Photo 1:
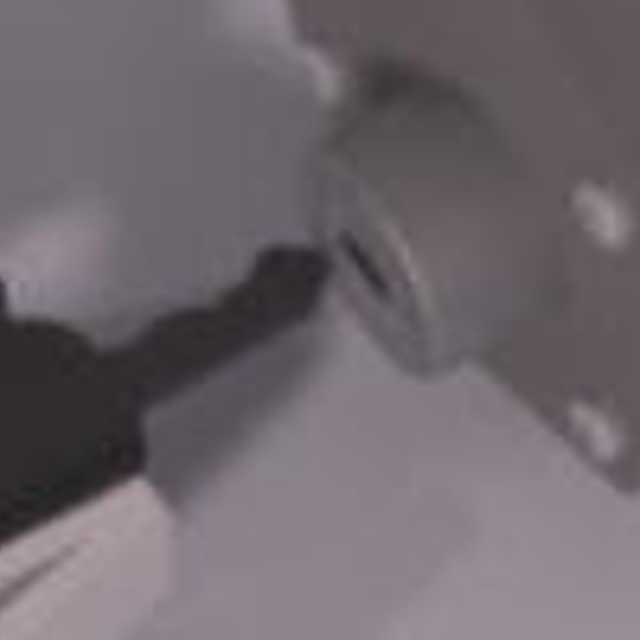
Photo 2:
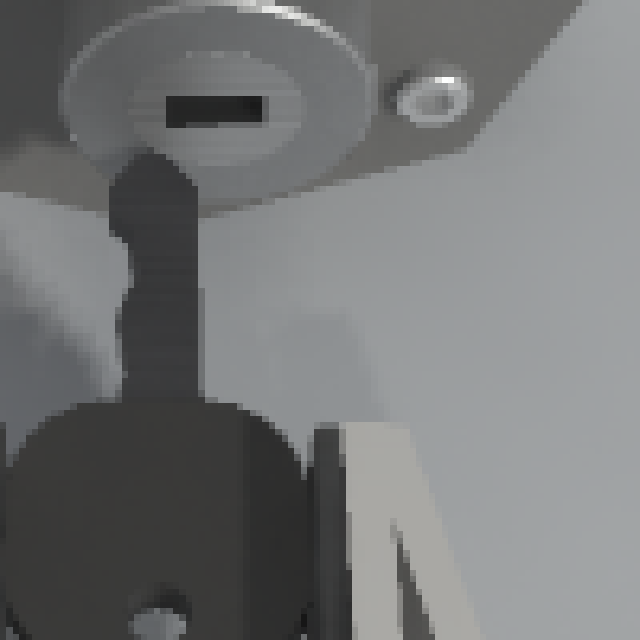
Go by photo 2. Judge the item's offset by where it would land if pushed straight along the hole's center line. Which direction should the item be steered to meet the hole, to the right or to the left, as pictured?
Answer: It should be steered to the right.
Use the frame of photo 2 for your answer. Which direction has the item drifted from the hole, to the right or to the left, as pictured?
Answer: It has drifted to the left.
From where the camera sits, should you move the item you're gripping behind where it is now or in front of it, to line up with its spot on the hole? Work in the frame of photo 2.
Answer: In front
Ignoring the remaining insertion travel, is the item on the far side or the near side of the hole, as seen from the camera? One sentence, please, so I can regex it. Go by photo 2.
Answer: It is on the far side.
